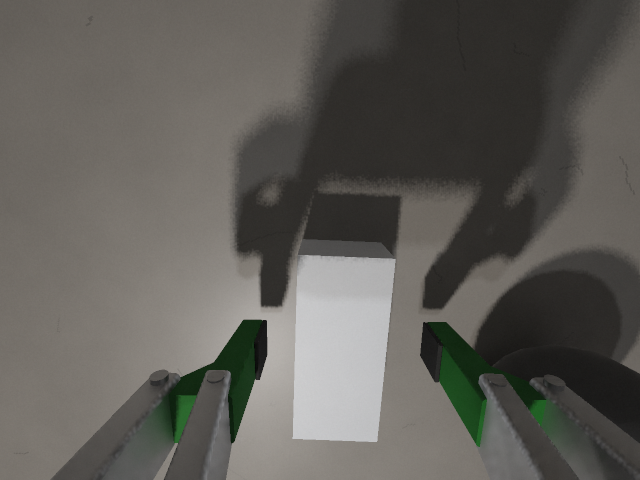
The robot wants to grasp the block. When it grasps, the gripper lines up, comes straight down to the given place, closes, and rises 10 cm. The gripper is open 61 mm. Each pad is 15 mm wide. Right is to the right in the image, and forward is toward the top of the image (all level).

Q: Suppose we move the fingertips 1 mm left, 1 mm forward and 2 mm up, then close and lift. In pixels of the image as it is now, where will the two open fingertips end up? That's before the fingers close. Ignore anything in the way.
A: (263, 337) and (420, 339)

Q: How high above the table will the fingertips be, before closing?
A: 19 mm

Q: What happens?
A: It's held firmly, and lifts cleanly.
